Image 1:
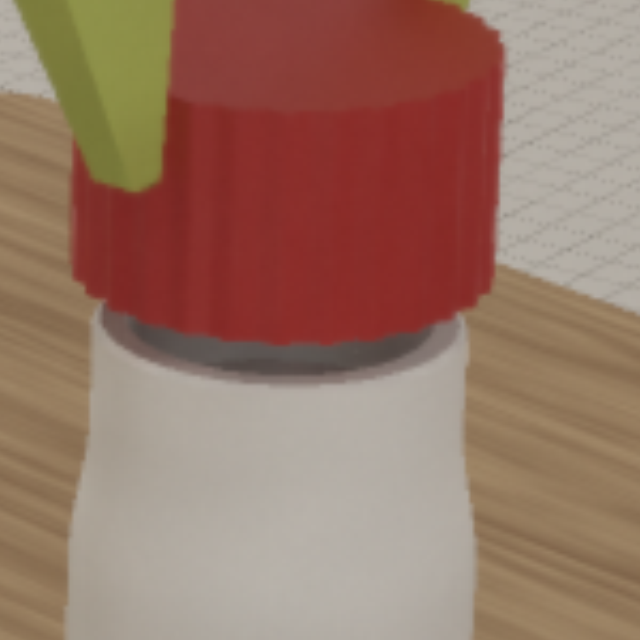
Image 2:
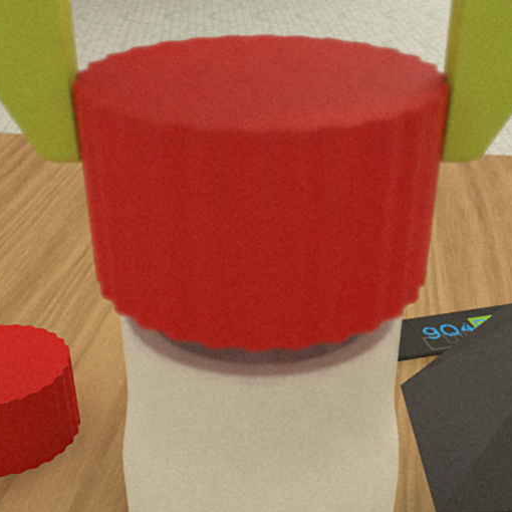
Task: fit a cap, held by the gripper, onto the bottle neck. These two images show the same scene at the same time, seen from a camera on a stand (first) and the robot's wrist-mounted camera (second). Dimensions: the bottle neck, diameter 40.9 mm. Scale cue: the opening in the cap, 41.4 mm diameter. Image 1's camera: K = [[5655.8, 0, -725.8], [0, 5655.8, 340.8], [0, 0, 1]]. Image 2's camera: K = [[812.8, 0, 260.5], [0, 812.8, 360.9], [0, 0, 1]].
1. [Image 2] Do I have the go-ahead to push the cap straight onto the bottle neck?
Yes. It's lined up and straight, so push it straight on.
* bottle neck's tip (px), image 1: x=279, y=318
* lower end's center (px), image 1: x=280, y=267
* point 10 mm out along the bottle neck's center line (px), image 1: x=282, y=234
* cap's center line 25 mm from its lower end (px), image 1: x=288, y=52
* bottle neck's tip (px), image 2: x=261, y=301
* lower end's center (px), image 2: x=261, y=264
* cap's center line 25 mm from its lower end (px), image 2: x=261, y=84
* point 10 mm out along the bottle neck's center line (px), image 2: x=261, y=238
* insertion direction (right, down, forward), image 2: [0.00, 0.84, 0.55]
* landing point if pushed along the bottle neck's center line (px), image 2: x=261, y=301
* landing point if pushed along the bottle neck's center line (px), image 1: x=279, y=318
